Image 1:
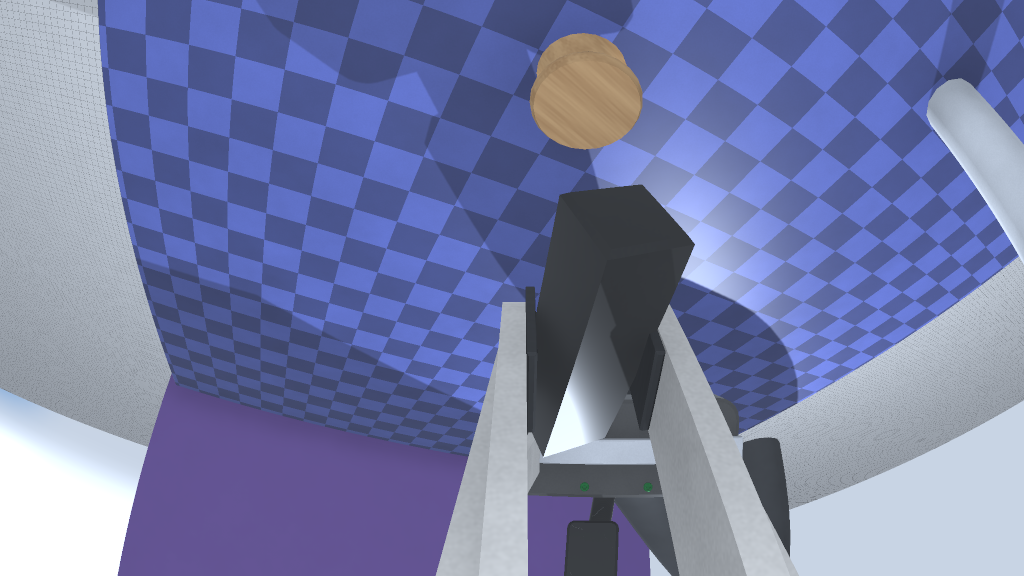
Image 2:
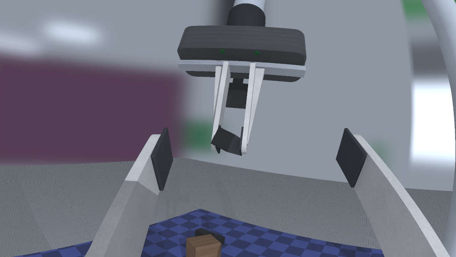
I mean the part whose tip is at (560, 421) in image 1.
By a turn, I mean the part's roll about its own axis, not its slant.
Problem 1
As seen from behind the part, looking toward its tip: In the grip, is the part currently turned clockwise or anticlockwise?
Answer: anticlockwise
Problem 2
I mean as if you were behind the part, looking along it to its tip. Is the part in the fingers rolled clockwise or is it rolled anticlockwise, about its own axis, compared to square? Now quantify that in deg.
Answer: anticlockwise, 21.5 degrees
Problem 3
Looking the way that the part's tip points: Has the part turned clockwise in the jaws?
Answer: no
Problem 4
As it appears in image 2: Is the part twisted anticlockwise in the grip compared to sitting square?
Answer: no
